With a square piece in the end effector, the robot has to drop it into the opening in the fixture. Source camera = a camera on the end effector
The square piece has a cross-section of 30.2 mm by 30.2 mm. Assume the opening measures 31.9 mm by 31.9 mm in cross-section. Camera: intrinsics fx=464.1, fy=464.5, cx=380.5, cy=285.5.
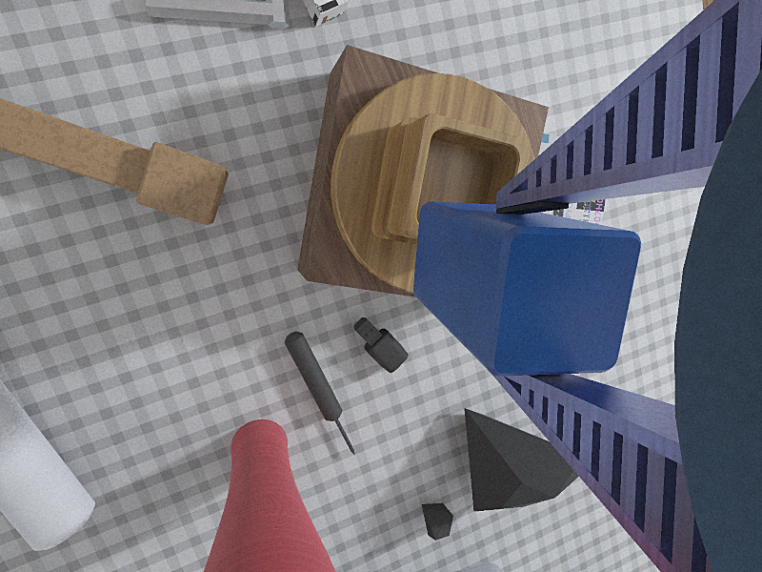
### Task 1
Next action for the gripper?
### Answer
Tilt the square piece's back end 6 degrees up in the image and 4 degrees farther from the camera, pivoting on its tip. Roll it 9 degrees clockwise, as seen from its back end. Shift the square piece 21 mm up in the image and 6 mm farther from the camera. Then slide it straight in.
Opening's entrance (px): (469, 186)
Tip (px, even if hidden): (462, 252)
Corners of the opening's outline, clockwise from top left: (434, 125), (520, 148), (501, 243), (414, 226)
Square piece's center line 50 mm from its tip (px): (551, 297)
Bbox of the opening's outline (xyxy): [414, 125, 520, 243]
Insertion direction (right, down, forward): [-0.27, -0.15, 0.95]
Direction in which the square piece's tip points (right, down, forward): [-0.20, -0.26, 0.94]
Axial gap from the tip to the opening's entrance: 10 mm
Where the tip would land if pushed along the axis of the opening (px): (448, 249)
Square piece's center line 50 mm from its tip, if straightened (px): (568, 272)
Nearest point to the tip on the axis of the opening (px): (484, 185)
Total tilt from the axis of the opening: 7 degrees
